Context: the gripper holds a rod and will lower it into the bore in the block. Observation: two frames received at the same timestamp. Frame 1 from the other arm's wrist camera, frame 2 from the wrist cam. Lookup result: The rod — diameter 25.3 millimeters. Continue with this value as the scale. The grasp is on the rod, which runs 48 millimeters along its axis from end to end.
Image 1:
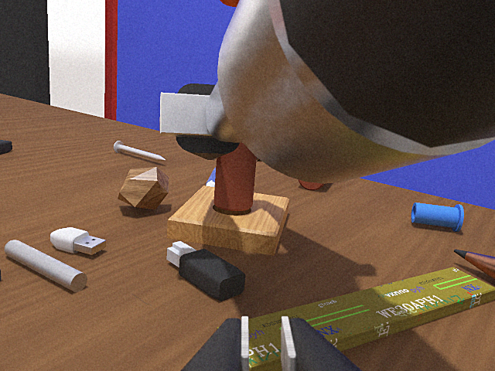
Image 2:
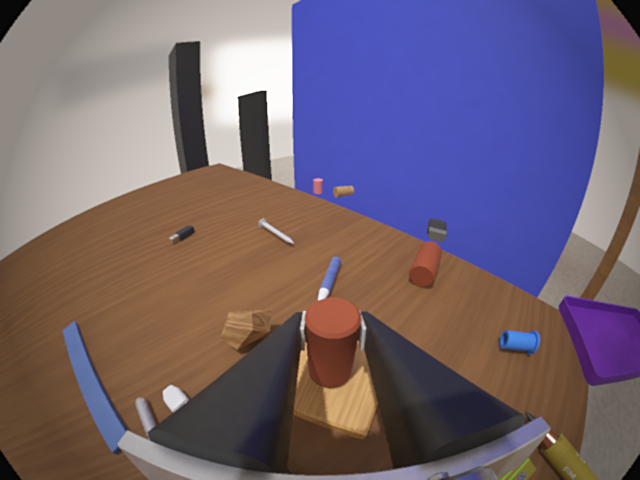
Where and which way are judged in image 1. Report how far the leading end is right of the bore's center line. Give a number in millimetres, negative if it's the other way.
+0.5
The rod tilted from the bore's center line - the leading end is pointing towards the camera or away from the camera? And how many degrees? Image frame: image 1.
Towards, 3°
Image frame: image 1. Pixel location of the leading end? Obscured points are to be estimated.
(232, 206)
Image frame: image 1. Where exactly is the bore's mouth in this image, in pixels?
(232, 208)
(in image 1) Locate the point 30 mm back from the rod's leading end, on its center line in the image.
(236, 160)
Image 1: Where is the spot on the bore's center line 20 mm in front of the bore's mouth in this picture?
(234, 179)
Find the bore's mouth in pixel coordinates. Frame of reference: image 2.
(329, 368)
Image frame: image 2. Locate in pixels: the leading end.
(330, 369)
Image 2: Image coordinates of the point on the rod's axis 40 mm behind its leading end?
(332, 326)
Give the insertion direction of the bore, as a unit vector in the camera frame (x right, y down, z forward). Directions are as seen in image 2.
[0.00, 0.84, 0.54]
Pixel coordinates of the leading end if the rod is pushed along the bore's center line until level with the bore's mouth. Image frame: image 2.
(329, 371)
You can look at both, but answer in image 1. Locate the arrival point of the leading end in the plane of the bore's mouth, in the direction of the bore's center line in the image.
(232, 209)
